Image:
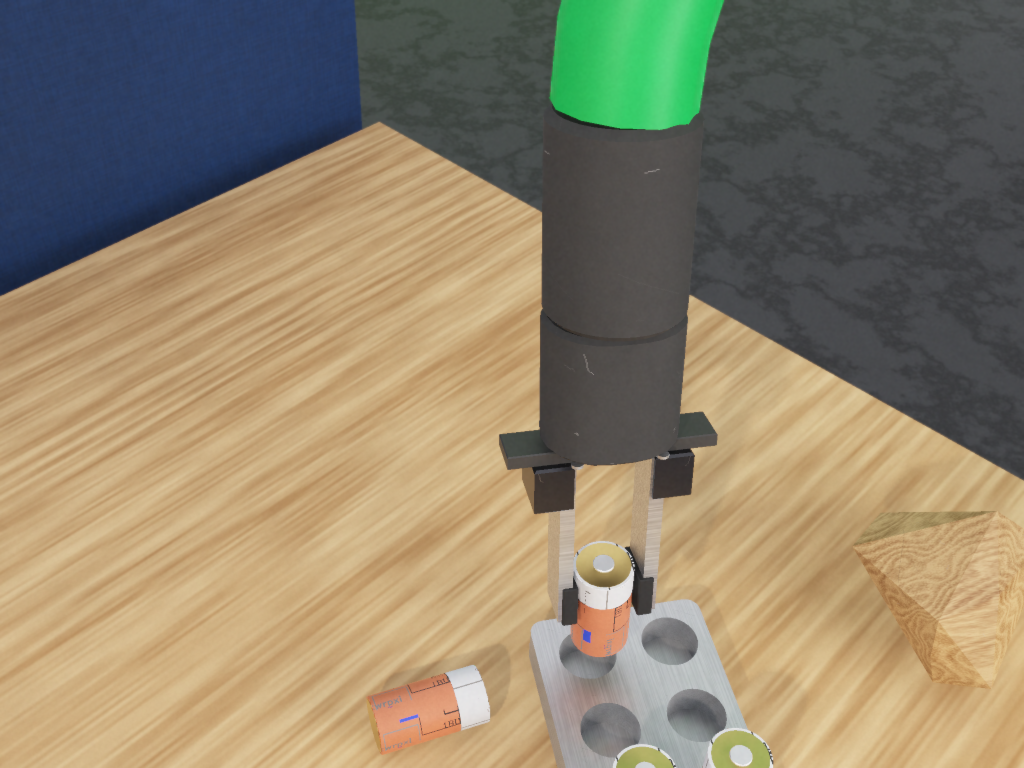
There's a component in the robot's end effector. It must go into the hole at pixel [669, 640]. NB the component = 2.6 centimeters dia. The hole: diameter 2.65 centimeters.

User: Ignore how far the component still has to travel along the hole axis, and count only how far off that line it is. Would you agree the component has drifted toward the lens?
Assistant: Yes
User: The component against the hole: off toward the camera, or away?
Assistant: toward the camera
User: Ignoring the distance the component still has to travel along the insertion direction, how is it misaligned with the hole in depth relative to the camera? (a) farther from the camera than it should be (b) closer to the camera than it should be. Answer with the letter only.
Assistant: b
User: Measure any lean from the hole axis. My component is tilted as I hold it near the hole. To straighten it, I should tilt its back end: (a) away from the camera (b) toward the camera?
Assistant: a
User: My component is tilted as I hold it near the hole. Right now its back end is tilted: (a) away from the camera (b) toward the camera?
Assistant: b
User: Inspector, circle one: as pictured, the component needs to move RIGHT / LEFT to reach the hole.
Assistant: Right
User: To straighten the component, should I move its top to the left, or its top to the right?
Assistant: Top to the right
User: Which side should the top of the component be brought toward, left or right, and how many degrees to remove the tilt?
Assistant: Right, 3°
